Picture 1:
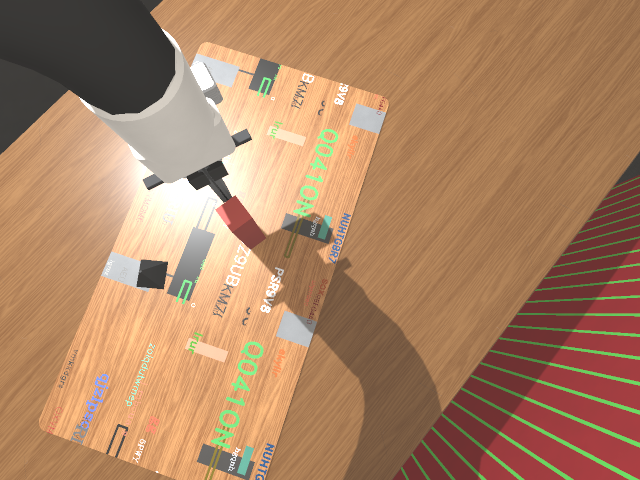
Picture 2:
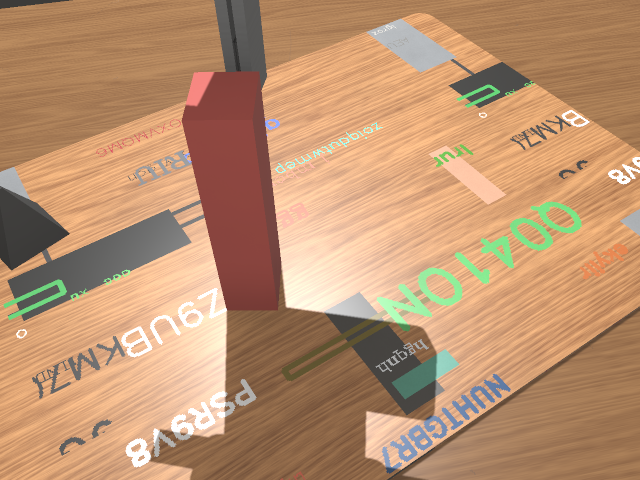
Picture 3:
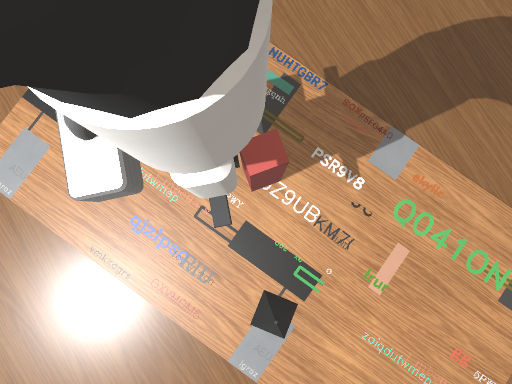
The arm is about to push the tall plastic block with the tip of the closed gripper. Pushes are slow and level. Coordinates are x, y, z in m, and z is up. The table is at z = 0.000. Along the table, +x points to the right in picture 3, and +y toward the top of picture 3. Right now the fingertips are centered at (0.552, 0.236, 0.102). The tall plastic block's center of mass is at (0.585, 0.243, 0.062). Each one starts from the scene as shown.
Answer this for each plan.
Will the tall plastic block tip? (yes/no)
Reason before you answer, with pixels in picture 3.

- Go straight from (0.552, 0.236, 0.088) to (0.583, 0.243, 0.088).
Center of mass: (262, 165)
Path: (222, 167) to (260, 160)
The push is 0.088 m up, and the edge of the base is 0.016 m past the center of mass.
Tipping takes table friction over about 0.2, and most tables have more.
Answer: yes

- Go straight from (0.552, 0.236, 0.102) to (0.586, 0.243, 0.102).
Center of mass: (262, 165)
Path: (221, 165) to (264, 156)
The push is 0.102 m up, and the edge of the base is 0.017 m past the center of mass.
Tipping takes table friction over about 0.2, and most tables have more.
Answer: yes
